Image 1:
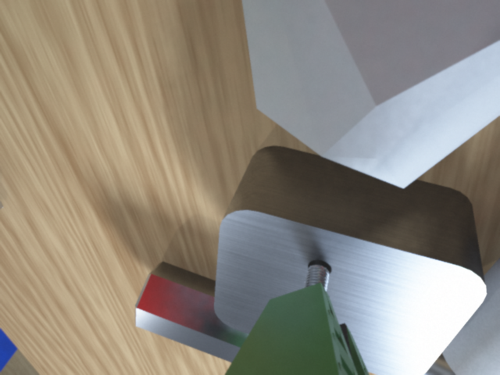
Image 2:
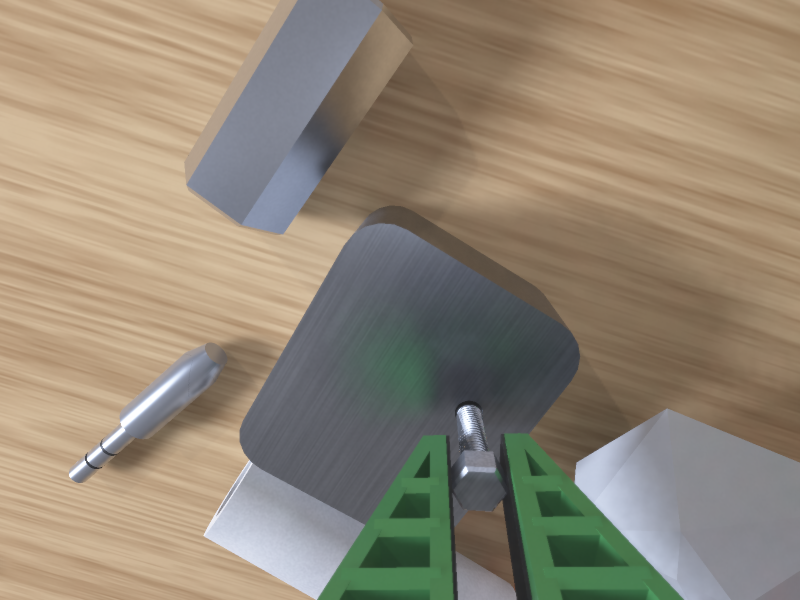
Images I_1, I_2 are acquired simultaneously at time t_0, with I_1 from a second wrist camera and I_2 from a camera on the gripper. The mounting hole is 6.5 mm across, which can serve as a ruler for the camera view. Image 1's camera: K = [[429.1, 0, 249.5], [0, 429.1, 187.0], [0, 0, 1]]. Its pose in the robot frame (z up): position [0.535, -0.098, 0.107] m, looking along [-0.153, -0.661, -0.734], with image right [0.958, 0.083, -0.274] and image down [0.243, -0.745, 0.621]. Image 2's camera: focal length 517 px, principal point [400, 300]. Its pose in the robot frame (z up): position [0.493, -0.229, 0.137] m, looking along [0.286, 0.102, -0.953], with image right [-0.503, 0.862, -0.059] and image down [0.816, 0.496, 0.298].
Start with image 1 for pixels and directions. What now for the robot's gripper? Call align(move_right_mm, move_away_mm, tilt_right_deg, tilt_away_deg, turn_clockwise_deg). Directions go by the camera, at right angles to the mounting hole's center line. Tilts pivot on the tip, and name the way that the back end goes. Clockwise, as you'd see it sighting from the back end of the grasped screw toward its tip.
align(0.1, -0.1, 0, 0, 0)
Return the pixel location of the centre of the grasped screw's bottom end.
[318, 271]
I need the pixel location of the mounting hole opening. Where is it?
[319, 268]
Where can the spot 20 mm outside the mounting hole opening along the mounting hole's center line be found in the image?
[306, 332]
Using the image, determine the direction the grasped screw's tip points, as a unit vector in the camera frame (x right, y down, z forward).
[0.28, -0.62, 0.73]
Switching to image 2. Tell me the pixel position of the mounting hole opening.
[468, 413]
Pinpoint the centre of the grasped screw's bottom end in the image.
[469, 415]
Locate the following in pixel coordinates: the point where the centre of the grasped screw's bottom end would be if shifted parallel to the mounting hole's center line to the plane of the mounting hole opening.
[468, 412]
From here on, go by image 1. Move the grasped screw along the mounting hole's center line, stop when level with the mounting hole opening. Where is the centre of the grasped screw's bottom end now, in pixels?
[319, 268]
